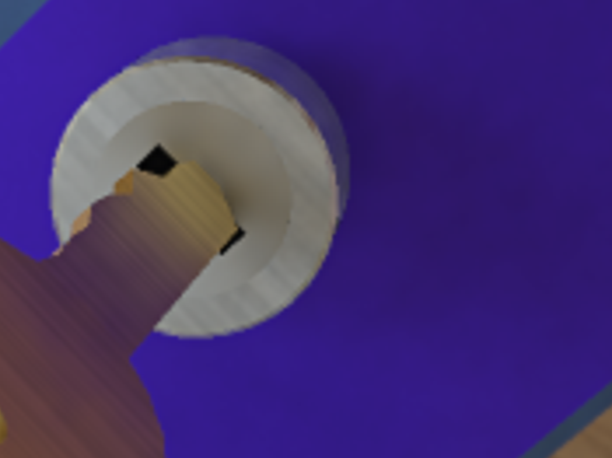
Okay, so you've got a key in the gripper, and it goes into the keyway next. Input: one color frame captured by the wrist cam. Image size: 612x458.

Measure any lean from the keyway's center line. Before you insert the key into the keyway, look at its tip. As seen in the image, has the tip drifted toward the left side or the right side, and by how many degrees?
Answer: The right side, 8 degrees

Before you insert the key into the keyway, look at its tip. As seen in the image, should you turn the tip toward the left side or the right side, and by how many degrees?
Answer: The left side, 8 degrees

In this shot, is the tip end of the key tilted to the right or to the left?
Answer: It's tilted to the right.

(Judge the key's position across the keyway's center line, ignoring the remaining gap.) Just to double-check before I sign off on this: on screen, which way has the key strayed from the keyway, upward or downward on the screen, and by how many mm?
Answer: Upward, 1.5 mm

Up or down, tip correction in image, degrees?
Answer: Down 8°

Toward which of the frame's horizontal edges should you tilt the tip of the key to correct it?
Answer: Toward the bottom edge
